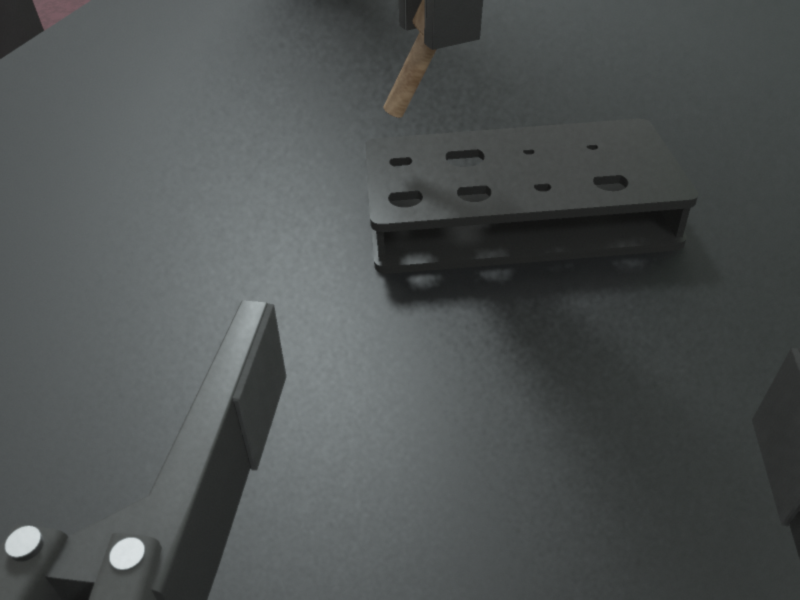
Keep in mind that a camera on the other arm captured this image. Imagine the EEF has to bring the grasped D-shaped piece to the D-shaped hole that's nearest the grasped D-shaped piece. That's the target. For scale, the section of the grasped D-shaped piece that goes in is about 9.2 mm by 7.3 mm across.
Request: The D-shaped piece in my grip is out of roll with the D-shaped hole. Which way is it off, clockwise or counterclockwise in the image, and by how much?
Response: Counterclockwise, by 23°.
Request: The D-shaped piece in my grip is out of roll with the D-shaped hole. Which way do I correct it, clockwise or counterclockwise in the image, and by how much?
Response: Clockwise, by 23°.
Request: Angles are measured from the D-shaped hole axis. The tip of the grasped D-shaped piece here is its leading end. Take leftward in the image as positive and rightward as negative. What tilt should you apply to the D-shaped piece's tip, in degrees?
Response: -28°
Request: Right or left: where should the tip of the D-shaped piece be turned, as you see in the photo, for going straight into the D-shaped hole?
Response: right
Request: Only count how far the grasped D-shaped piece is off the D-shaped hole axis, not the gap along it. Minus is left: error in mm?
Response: -2.2 mm
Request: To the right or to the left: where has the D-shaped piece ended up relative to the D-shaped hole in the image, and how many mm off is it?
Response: To the left, 2.2 mm
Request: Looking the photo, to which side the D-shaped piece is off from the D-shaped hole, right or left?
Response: Left
